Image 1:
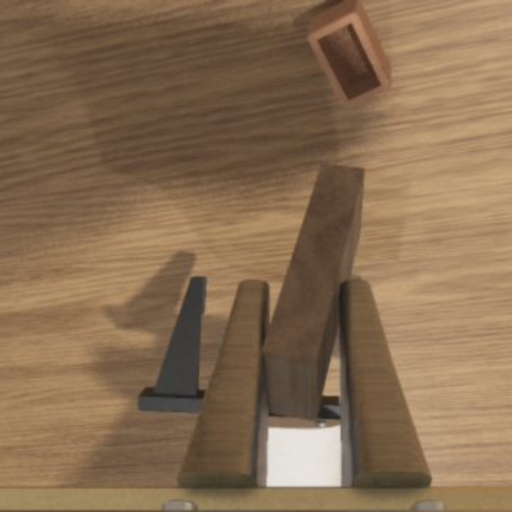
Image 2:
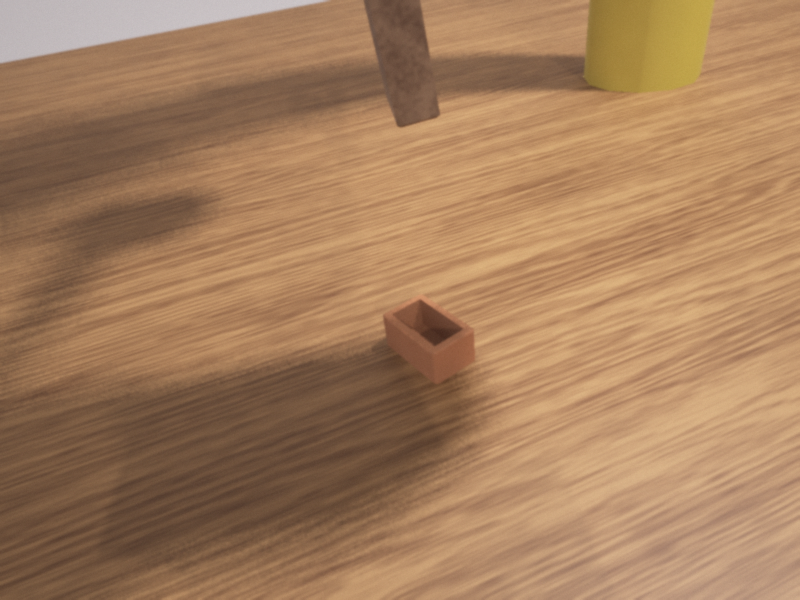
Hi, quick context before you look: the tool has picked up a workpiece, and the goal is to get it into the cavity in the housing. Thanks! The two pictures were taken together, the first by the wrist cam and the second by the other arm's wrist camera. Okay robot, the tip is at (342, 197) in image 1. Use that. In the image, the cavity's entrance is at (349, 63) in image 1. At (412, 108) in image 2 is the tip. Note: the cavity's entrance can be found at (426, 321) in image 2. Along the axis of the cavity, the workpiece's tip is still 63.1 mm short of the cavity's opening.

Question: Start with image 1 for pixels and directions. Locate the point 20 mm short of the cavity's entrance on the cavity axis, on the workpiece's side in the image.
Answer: (345, 97)

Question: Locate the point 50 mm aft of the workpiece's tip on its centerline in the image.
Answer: (293, 375)

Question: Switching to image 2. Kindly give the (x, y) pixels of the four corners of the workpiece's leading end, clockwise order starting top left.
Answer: (390, 99), (422, 90), (436, 118), (401, 127)

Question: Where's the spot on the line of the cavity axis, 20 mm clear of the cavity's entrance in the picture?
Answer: (420, 264)

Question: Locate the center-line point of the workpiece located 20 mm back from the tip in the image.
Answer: (392, 15)

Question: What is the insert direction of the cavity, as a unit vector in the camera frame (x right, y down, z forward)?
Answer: [0.11, 0.80, 0.59]

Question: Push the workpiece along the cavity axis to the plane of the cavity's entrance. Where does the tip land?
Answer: (433, 323)

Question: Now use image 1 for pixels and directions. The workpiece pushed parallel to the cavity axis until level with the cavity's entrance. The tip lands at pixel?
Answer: (355, 67)

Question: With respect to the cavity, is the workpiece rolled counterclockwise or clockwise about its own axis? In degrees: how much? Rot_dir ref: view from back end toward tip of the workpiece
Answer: clockwise, 28.7 deg

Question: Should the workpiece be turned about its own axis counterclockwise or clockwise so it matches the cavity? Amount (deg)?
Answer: counterclockwise, 28.7 deg

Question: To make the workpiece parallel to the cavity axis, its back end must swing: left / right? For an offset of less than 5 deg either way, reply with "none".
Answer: right

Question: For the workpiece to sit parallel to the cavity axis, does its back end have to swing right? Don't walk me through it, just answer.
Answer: yes

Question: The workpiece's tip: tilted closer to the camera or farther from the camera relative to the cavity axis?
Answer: closer

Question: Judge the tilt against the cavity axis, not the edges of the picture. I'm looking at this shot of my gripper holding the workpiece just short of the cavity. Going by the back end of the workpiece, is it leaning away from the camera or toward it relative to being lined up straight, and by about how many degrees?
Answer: Away from the camera, 4.3°

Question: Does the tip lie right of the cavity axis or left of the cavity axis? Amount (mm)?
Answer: right, 1.9 mm

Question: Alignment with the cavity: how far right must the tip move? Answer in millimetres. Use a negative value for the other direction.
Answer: -1.9

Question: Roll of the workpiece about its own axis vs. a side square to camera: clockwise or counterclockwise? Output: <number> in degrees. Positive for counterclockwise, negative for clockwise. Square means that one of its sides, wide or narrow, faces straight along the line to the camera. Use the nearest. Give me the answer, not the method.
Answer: 10.2

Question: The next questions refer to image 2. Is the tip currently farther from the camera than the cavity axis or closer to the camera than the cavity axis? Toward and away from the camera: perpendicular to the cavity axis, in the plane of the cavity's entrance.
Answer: closer

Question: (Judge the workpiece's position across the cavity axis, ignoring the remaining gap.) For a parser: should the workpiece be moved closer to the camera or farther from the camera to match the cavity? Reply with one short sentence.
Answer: It should be moved farther from the camera.
